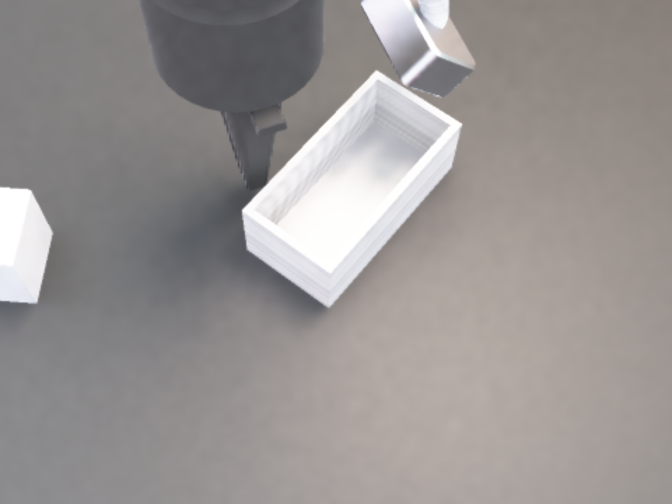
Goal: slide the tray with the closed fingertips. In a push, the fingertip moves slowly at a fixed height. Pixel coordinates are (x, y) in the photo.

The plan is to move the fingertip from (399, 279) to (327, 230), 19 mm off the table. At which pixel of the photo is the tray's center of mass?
(352, 192)

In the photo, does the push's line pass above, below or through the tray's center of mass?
Below it

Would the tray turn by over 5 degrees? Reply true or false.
true
